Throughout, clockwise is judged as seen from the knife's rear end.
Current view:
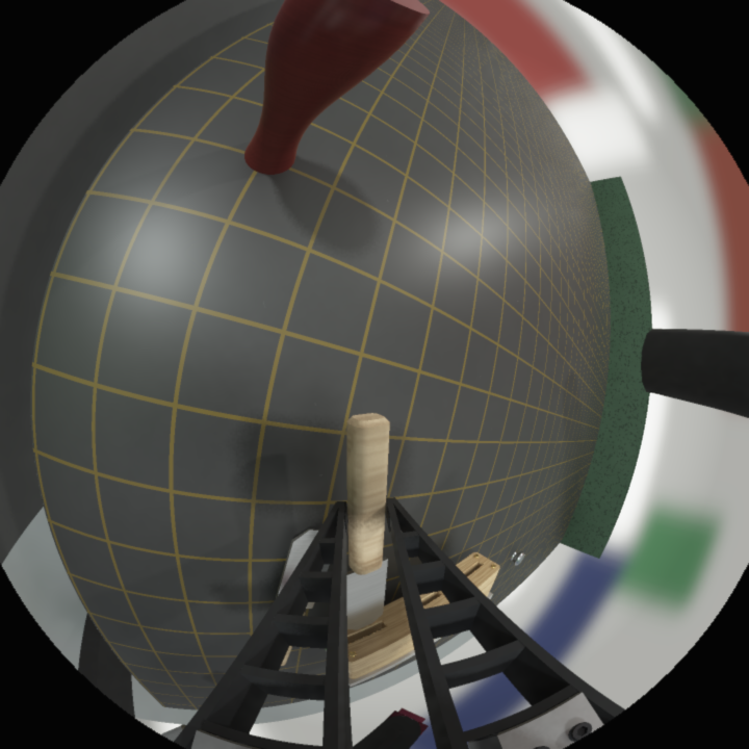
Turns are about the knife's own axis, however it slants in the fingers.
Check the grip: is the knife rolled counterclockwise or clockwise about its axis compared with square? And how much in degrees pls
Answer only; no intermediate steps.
counterclockwise, 28 degrees
